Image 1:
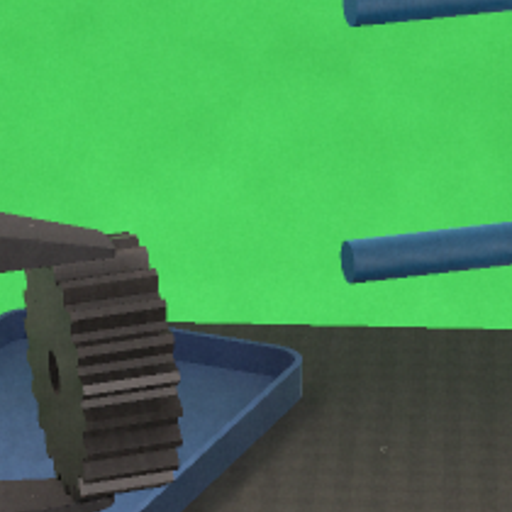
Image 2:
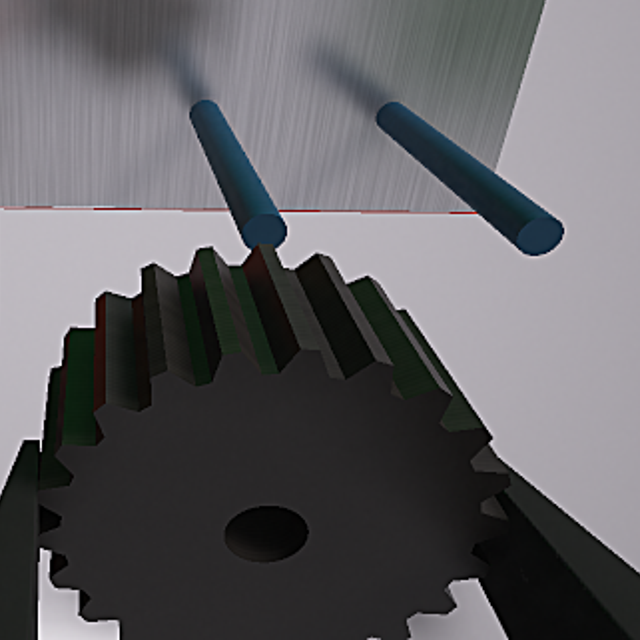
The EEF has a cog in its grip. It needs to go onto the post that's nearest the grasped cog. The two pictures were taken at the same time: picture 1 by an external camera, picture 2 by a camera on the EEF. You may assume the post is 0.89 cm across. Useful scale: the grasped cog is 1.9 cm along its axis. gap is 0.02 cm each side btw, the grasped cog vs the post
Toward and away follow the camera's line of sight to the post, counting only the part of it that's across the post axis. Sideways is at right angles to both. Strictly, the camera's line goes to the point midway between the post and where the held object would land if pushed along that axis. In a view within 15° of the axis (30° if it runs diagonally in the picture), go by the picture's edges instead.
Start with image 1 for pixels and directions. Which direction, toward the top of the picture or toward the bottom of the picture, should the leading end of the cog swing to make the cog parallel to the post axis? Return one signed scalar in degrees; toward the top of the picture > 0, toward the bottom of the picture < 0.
-2

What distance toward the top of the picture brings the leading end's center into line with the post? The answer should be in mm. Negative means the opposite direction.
14.6

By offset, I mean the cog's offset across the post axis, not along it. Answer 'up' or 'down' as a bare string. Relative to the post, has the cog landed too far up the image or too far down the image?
down

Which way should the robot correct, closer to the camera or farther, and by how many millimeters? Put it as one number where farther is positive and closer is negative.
-3.7 mm

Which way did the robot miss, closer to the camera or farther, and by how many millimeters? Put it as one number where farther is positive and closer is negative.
+3.7 mm

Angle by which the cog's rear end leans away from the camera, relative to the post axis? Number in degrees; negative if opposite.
1
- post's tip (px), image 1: [347, 262]
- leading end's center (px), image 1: [146, 358]
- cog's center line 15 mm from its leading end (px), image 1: [74, 369]
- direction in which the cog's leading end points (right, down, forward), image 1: [0.98, -0.14, 0.16]
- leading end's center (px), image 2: [234, 405]
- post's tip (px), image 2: [264, 233]
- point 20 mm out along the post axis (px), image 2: [294, 293]
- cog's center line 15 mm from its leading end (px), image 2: [257, 501]
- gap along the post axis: 43.2 mm
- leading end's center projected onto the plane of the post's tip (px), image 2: [187, 242]
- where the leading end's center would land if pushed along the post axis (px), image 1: [350, 334]
